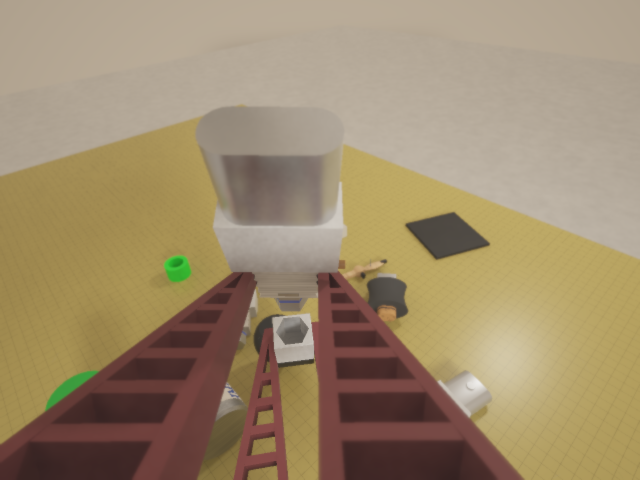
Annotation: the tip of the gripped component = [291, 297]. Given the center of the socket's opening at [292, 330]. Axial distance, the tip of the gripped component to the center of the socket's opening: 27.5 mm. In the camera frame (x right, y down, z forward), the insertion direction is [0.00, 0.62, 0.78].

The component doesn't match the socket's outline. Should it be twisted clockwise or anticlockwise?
anticlockwise
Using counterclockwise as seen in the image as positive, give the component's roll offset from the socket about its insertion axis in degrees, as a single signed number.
-7
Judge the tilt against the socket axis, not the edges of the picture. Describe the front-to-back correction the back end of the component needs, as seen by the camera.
Leaning away from the camera
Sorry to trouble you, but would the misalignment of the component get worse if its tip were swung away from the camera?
Yes
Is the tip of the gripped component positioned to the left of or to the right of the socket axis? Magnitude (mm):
Right, 1 mm
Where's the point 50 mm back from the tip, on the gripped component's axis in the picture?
[283, 233]
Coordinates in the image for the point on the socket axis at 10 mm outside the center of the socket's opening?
[291, 320]
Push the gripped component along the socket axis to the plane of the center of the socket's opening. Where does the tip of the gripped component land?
[295, 327]
